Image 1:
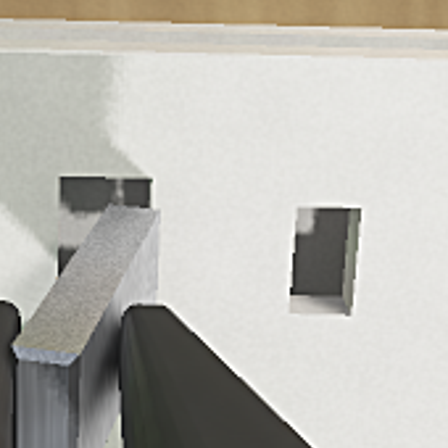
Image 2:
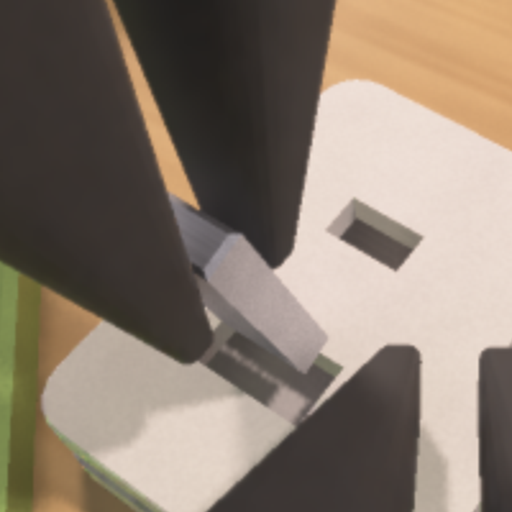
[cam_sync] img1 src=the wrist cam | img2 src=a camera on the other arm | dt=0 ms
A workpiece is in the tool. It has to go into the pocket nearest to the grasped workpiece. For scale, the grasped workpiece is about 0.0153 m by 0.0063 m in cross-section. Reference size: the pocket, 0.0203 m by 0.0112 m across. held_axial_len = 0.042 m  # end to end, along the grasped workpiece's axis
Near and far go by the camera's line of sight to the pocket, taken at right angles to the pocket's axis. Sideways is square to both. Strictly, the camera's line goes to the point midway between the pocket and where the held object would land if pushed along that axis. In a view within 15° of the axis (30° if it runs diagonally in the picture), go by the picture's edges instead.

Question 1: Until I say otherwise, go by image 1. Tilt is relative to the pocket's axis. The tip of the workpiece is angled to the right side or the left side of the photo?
It is angled to the right side.
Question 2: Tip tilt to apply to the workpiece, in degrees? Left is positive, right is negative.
+13°
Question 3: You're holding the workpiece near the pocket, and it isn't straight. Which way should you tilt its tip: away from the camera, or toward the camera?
toward
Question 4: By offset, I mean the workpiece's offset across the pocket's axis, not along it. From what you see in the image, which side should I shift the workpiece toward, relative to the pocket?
The left
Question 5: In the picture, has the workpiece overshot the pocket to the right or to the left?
It has overshot to the right.
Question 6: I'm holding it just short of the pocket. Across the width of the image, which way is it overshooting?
To the right.
